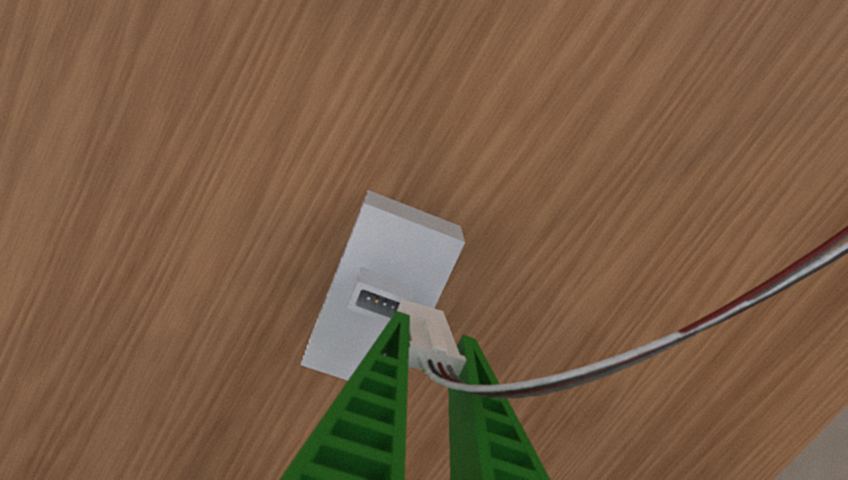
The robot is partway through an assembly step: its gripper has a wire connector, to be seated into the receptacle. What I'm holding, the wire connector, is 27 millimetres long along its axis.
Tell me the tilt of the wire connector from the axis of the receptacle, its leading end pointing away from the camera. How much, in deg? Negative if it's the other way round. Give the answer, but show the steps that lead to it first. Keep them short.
Leading end at (419, 312)
20 mm back along its center line: (430, 347)
If it were straight, that would be at (421, 349)
The difference has a component of 1.7 px towards the camera
At about 3.49 px/mm, that's 1.7 / 3.49 = 0.5 mm
Its rear end leans asin(0.5 / 20) = 1° that way, so its leading end points away from the camera
=> 1
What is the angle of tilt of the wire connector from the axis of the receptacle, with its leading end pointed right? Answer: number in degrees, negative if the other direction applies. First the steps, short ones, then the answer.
Leading end at (419, 312)
20 mm back along its center line: (430, 347)
If it were straight, that would be at (421, 349)
The difference has a component of 8.7 px right
At about 3.97 px/mm, that's 8.7 / 3.97 = 2.2 mm
Its rear end leans asin(2.2 / 20) = 6° that way, so its leading end points left
=> -6
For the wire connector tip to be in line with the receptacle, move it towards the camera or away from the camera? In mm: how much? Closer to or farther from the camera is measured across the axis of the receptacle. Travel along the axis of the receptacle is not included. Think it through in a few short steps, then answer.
Leading end at (419, 312), receptacle at (380, 305)
Gap along the axis ≈ 1.7 mm
Pushed straight in, it lands at (419, 309)
Its miss has a component of 3.5 px away from the camera
Scale that way ≈ 3.13 px/mm
Offset = 3.5 / 3.13 = 1.1 mm
=> 1.1 mm towards
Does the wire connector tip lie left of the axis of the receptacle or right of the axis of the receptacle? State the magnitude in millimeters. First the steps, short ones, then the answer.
Leading end at (419, 312), receptacle at (380, 305)
Gap along the axis ≈ 1.7 mm
Pushed straight in, it lands at (419, 309)
Its miss has a component of 39.3 px right
Scale that way ≈ 3.47 px/mm
Offset = 39.3 / 3.47 = 11.3 mm
=> 11.3 mm right
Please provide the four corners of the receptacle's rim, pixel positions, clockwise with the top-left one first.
(361, 288), (406, 304), (399, 321), (354, 305)
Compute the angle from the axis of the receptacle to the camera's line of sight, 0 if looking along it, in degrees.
27
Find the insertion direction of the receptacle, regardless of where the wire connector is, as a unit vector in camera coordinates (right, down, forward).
[-0.04, -0.33, 0.94]
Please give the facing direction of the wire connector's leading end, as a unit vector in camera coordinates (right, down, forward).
[-0.15, -0.31, 0.94]
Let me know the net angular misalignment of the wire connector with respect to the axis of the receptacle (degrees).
6
